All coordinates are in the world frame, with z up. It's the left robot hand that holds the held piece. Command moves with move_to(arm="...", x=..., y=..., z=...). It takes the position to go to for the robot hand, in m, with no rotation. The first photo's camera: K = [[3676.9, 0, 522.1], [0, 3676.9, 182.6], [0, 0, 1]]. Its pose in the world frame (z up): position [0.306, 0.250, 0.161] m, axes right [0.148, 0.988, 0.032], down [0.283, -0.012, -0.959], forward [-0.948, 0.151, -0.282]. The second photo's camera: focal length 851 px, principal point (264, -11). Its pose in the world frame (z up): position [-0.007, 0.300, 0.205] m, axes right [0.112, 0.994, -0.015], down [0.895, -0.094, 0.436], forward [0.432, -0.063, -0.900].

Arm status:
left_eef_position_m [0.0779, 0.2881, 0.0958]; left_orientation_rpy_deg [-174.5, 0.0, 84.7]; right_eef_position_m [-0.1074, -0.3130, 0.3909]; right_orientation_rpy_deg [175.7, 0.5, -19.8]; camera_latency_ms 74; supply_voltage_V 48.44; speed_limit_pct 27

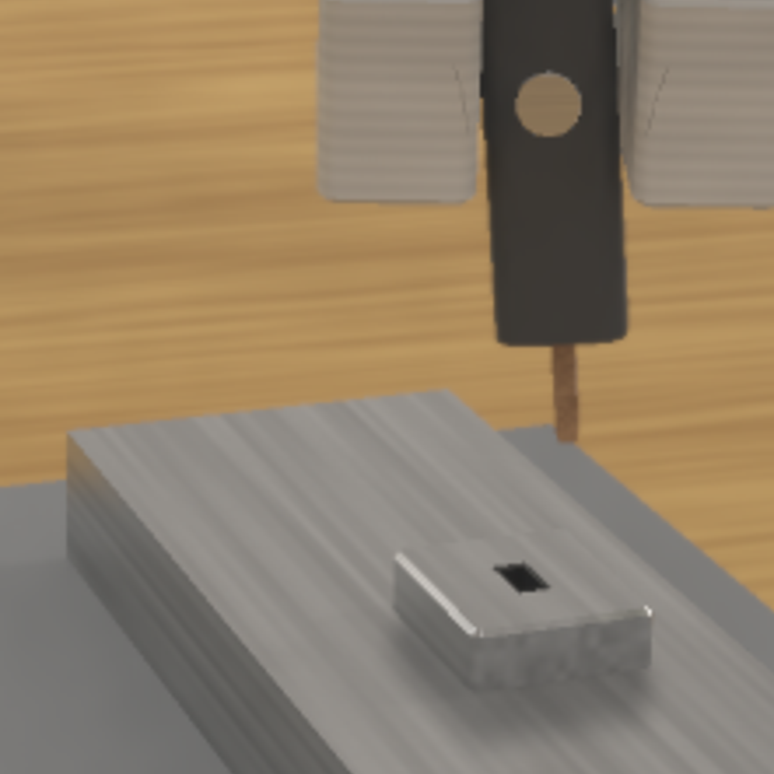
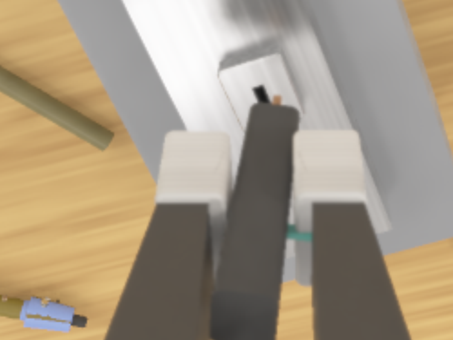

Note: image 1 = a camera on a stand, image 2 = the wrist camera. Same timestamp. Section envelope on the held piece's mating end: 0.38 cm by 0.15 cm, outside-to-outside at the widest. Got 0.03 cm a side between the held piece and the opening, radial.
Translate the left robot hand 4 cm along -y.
move_to(arm="left", x=0.0779, y=0.2481, z=0.0958)
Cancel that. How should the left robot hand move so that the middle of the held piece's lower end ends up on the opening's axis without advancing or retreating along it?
move_to(arm="left", x=0.0819, y=0.2846, z=0.0958)
